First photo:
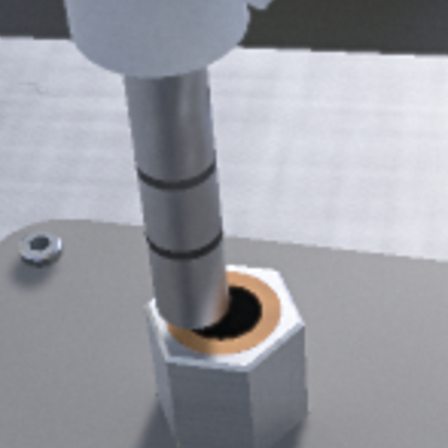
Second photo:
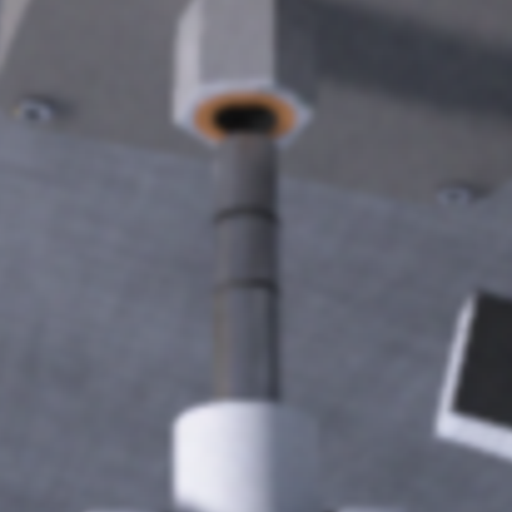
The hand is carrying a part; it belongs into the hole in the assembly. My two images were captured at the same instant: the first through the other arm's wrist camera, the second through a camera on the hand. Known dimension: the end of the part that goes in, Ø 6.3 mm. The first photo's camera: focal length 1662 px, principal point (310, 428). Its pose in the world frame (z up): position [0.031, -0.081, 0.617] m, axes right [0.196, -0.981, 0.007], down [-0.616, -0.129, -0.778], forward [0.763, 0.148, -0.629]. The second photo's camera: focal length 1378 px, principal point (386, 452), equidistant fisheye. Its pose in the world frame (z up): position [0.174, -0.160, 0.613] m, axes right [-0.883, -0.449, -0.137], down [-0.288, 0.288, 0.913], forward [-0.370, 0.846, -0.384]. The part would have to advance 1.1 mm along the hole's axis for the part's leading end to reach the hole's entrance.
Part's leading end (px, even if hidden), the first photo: (193, 309)
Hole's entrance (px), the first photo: (223, 312)
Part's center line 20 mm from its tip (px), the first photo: (172, 128)
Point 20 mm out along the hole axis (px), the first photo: (205, 132)
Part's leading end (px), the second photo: (247, 141)
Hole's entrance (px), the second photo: (244, 119)
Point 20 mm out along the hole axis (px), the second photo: (242, 303)
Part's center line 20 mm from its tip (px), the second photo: (246, 325)
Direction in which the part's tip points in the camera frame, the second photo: [-0.04, -0.95, 0.31]
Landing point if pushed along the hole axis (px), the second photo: (247, 132)
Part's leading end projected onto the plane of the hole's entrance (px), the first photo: (194, 318)

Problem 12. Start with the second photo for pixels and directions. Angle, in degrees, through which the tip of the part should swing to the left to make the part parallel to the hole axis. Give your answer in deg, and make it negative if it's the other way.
0

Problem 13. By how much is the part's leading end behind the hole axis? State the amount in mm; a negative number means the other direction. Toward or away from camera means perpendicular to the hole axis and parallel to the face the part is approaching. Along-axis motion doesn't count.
2.5

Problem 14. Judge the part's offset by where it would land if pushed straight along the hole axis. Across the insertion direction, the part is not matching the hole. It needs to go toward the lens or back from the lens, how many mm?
Toward the lens, 2.5 mm.
